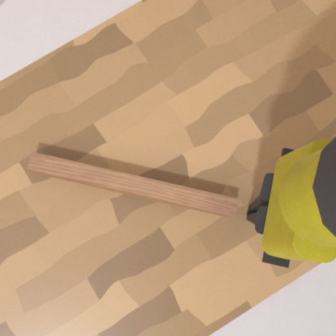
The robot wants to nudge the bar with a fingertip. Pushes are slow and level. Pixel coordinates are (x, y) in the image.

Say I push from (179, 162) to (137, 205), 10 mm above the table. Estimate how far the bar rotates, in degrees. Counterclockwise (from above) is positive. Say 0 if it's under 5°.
-19
